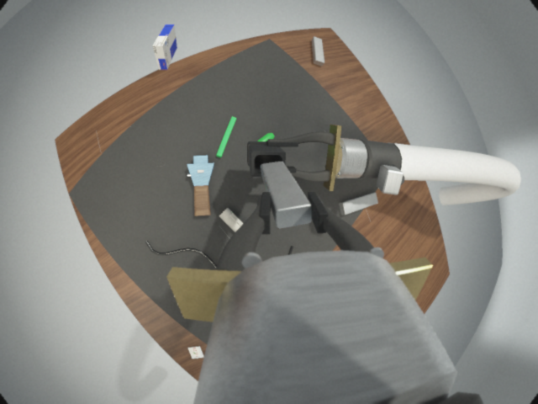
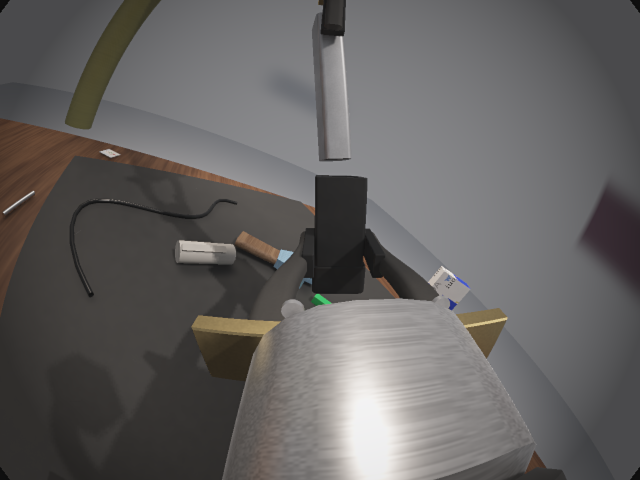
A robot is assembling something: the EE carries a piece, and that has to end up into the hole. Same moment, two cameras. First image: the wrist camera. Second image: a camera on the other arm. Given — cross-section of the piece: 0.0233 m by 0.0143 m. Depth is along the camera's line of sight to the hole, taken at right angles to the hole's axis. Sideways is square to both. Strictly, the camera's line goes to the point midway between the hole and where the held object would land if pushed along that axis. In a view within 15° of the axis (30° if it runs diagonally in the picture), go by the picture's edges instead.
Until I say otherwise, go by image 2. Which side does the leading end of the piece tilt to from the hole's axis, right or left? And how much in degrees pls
3° right
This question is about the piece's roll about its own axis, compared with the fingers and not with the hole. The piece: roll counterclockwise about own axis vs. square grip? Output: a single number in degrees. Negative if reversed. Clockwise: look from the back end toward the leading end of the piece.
+5
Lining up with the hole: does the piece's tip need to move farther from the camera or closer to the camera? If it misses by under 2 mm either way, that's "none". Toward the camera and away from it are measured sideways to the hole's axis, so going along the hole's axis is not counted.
Farther
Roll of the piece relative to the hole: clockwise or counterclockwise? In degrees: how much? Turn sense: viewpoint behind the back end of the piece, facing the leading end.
9° counterclockwise
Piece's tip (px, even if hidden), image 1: [272, 169]
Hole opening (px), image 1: [268, 164]
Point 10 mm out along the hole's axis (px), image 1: [269, 166]
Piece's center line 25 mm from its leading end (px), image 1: [276, 178]
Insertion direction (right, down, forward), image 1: [-0.14, -0.42, 0.90]
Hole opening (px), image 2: [338, 176]
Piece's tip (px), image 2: [334, 160]
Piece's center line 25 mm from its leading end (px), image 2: [332, 116]
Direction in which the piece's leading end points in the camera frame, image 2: [0.05, 0.96, 0.28]
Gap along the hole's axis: 8.8 mm
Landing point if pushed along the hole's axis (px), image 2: [334, 176]
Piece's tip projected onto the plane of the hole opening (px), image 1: [271, 166]
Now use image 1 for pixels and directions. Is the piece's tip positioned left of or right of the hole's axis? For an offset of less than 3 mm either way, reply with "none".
none
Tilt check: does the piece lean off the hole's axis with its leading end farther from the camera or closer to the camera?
Closer
